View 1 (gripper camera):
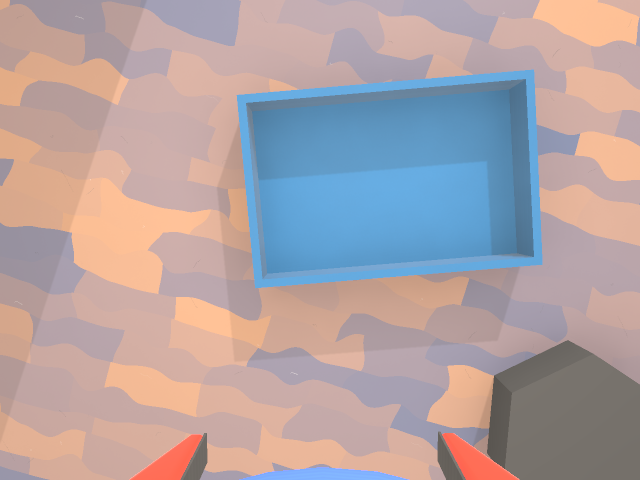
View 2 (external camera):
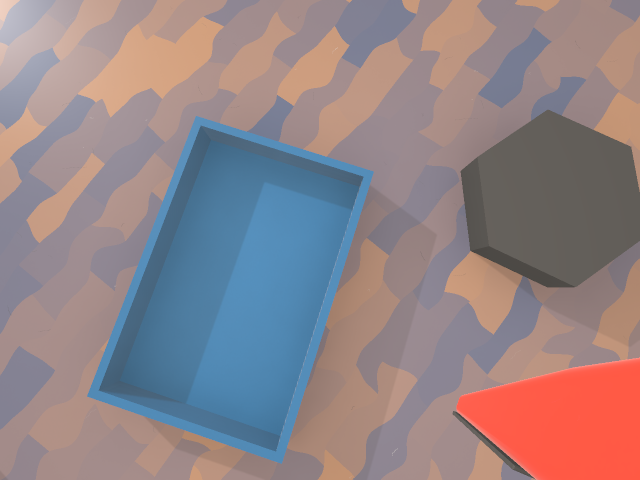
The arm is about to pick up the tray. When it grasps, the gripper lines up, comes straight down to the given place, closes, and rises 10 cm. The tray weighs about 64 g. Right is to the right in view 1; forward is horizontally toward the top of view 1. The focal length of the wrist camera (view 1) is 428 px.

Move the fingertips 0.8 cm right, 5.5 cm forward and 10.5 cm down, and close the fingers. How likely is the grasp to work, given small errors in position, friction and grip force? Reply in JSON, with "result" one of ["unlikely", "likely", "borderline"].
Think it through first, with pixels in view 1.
Open fingertips: [275, 225] and [398, 224]
Their height above the table: 1.1 cm
Way in: a finger hits the tray at [257, 232].
Answer: {"result": "unlikely"}
